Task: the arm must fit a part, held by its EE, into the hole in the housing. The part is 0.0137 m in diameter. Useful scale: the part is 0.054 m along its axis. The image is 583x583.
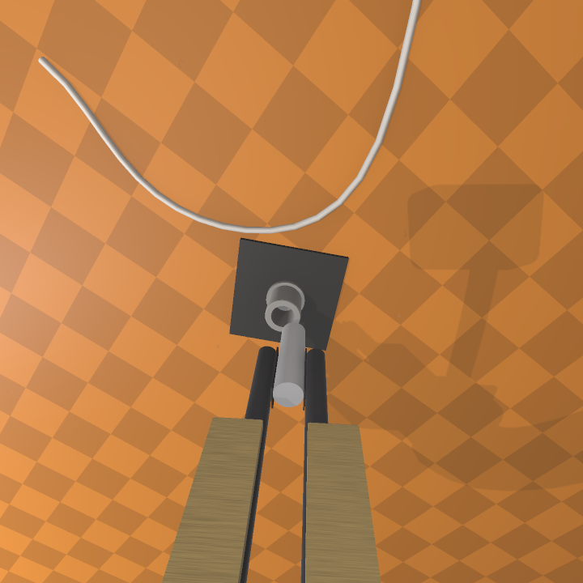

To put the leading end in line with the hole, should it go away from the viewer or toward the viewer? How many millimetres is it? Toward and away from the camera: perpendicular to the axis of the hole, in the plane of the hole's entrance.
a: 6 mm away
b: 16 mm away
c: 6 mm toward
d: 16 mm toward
c

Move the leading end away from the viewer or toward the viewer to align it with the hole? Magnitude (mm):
toward, 6 mm

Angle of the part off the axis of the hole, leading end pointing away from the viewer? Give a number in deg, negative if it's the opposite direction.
0

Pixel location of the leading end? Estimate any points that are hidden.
[293, 332]

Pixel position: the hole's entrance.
[282, 316]

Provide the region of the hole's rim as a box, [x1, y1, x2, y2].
[271, 306, 294, 326]

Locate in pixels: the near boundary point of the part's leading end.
[295, 322]

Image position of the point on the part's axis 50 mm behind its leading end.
[288, 388]

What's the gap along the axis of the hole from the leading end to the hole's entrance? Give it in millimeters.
7 mm

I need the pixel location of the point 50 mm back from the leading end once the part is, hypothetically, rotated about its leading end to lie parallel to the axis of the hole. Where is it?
[288, 388]

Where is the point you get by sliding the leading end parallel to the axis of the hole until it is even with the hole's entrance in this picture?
[294, 326]
